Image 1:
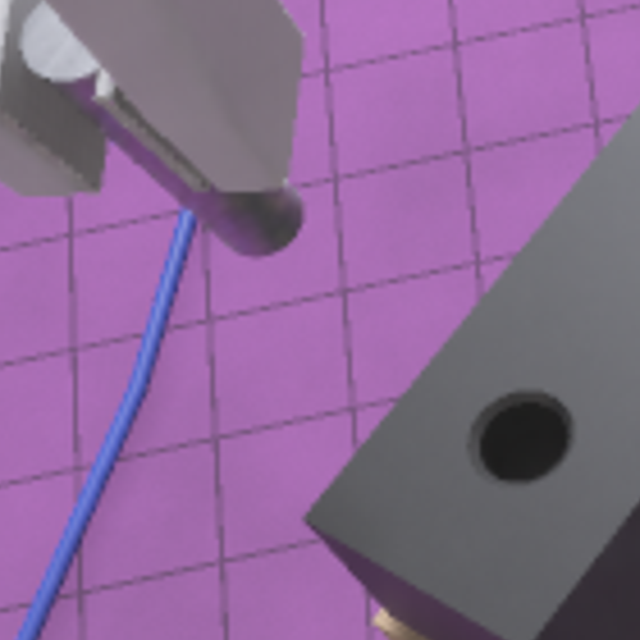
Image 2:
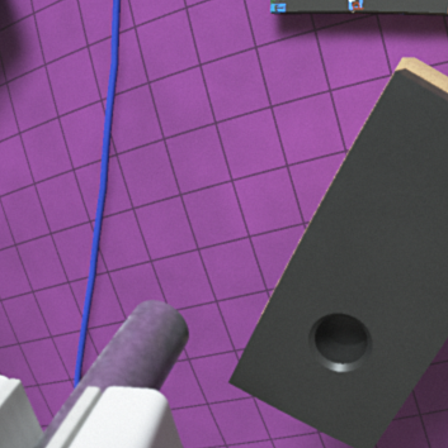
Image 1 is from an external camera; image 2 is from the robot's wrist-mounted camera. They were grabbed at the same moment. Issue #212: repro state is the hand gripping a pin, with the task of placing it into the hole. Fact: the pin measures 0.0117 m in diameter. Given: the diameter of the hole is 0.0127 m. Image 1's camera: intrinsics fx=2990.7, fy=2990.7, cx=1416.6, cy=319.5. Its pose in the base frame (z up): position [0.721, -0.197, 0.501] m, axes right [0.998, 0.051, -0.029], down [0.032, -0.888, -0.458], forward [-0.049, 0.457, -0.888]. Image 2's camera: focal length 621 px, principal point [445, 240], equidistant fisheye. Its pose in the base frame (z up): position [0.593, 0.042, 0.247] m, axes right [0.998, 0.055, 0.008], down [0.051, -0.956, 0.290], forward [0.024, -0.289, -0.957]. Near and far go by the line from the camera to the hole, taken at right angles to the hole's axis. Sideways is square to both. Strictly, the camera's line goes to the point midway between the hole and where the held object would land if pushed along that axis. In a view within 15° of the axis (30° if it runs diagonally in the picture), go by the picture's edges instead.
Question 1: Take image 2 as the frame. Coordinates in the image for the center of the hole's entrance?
[340, 343]
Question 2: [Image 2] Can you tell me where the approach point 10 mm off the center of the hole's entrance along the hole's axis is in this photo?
[333, 363]
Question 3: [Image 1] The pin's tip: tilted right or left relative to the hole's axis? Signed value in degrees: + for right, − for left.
+5
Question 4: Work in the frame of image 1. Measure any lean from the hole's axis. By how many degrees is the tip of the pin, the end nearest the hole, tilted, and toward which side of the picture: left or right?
5° to the right
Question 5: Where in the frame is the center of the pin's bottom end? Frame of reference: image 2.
[160, 327]
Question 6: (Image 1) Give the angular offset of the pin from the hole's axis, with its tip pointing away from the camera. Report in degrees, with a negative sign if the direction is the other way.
+6
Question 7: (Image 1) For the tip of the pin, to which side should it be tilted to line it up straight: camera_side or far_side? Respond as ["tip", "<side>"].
["tip", "camera_side"]
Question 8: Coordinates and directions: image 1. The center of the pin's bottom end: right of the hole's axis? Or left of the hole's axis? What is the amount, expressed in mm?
left, 10.6 mm
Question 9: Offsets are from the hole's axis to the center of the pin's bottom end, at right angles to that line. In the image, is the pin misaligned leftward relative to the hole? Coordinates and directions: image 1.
Yes
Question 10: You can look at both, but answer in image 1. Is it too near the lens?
No
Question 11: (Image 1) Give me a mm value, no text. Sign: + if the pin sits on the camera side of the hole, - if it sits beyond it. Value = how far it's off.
-31.9
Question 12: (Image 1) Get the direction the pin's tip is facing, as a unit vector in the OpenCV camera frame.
[0.02, 0.34, 0.94]
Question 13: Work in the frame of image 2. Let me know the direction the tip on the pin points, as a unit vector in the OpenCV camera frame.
[-0.01, -0.41, 0.91]
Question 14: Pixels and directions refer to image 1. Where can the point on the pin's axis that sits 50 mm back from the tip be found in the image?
[100, 63]
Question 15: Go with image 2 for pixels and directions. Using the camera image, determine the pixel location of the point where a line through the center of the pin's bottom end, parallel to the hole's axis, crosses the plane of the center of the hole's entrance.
[216, 268]
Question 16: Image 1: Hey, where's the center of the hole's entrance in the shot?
[520, 438]
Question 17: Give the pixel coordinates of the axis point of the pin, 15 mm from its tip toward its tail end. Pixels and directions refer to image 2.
[128, 375]
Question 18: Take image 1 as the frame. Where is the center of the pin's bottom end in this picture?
[261, 217]
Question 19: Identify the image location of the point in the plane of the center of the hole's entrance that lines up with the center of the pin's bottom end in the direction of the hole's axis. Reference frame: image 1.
[345, 327]
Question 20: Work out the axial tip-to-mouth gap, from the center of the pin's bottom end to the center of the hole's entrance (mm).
32.9 mm
